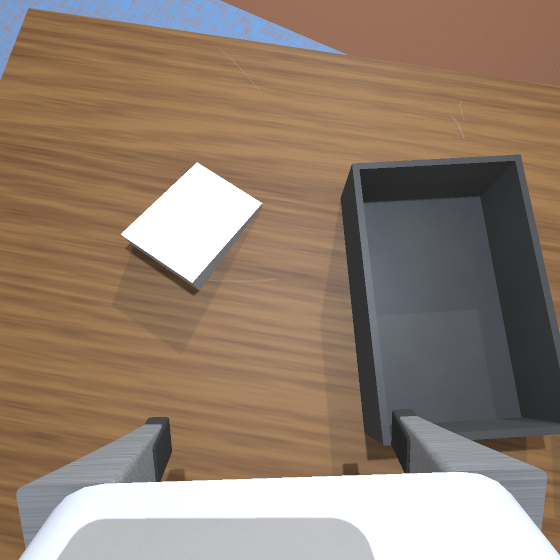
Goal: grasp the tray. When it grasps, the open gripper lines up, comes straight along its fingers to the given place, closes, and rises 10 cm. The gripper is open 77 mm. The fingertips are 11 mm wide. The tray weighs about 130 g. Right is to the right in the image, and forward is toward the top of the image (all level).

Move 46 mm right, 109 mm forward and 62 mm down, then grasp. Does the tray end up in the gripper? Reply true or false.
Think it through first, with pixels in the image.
Open fingertips: (294, 212) and (431, 208)
Their height above the table: 57 mm
Way in: clear.
Between the pads: nothing. They close 7 mm short of it.
Answer: false

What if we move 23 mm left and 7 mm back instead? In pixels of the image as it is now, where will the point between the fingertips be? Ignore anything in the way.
(215, 453)

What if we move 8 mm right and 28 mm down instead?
(300, 422)
